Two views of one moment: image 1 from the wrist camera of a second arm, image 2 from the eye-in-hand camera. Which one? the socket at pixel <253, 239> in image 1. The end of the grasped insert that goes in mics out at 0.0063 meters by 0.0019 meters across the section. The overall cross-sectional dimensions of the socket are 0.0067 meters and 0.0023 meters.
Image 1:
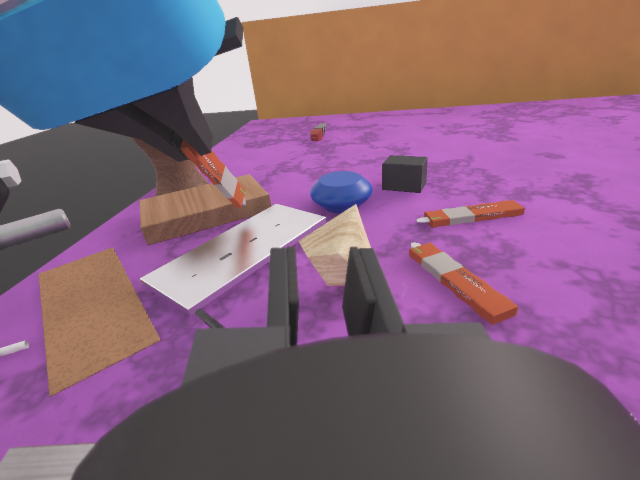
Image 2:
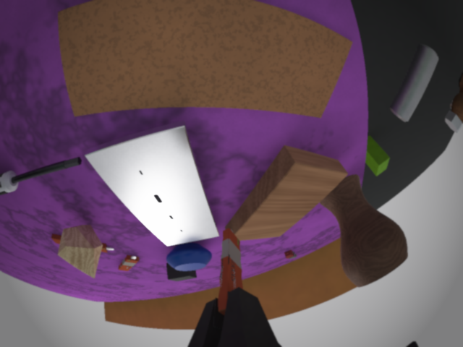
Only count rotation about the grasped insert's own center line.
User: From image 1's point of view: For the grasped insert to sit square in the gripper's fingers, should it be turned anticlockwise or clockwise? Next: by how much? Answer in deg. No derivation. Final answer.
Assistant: 11° anticlockwise
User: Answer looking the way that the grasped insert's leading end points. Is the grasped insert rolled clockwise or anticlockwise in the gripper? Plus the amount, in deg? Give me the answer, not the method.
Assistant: 11° clockwise
